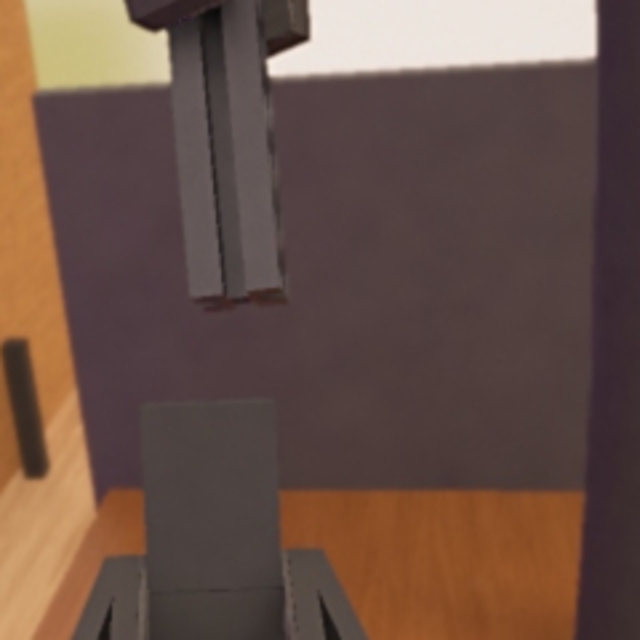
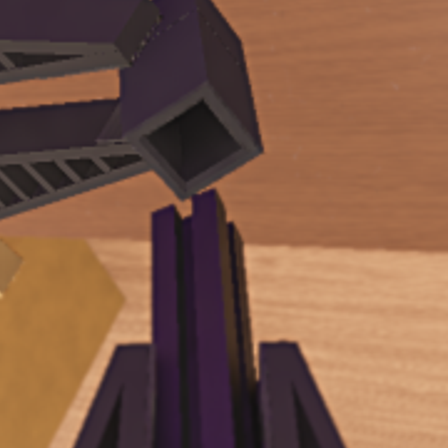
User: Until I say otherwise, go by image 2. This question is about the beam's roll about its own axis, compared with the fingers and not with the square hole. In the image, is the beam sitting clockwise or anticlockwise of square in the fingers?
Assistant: anticlockwise
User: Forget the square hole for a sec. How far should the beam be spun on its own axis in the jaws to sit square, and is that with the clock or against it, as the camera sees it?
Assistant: 23.6 degrees with the clock
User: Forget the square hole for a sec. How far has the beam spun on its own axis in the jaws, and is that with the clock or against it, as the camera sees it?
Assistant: 23.6 degrees against the clock
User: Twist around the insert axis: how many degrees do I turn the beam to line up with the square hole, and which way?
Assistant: 10.1°, counterclockwise
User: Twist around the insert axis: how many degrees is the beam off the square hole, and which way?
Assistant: 10.1°, clockwise
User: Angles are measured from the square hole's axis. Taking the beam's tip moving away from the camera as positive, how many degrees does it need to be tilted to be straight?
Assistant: -2.0°
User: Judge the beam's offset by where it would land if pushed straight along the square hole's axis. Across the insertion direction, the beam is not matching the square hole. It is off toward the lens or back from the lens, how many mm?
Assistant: Back from the lens, 5.5 mm.
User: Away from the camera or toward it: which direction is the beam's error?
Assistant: Away from the camera.
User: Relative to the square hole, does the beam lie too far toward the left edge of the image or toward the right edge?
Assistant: It lies too far toward the left edge.
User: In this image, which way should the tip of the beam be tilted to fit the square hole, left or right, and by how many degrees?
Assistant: Left, 2.4 degrees
